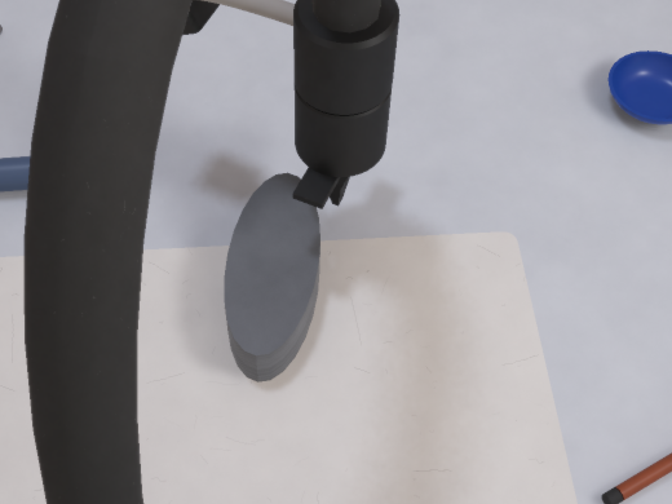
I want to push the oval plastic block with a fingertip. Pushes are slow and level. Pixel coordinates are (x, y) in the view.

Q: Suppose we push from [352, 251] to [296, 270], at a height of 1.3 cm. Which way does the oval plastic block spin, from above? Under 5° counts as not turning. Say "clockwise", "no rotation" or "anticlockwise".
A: no rotation
